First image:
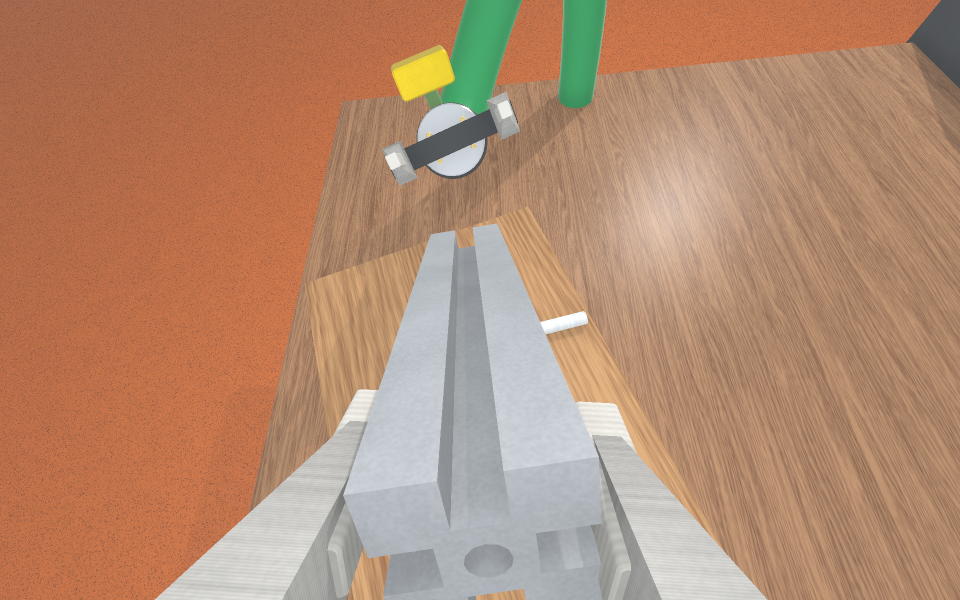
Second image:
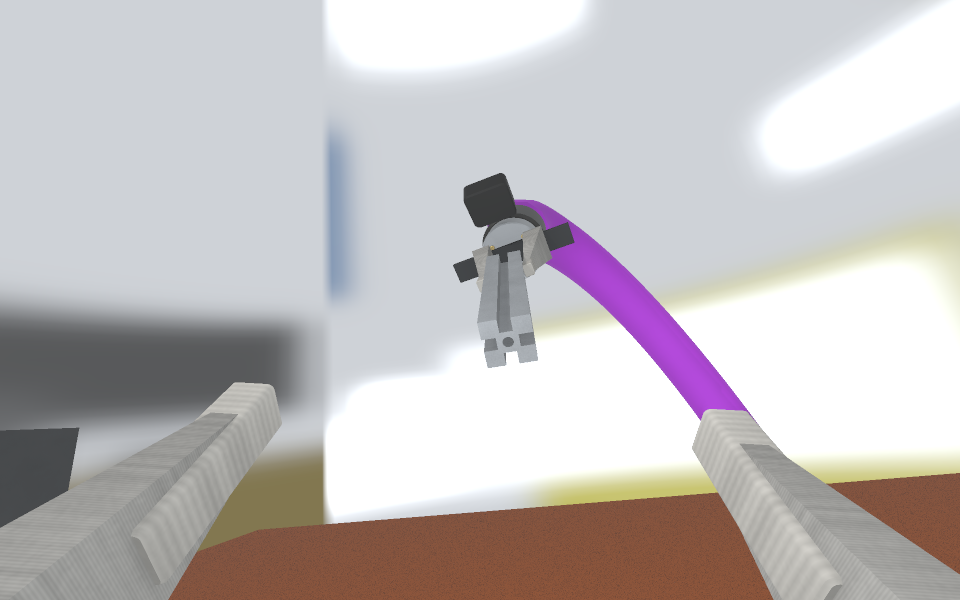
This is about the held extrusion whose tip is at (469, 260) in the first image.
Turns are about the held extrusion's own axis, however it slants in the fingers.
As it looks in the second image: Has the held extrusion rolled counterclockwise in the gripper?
no
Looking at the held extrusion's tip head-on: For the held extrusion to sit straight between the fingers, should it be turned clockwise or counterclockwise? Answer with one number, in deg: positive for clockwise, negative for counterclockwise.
-11
